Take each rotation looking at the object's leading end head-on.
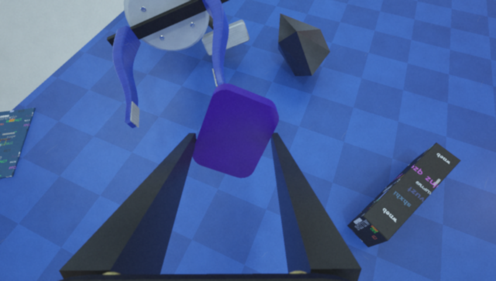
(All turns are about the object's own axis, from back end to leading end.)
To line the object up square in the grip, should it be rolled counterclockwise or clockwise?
clockwise
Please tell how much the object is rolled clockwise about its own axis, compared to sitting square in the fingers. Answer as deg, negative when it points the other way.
-22.4
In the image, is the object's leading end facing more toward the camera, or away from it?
away
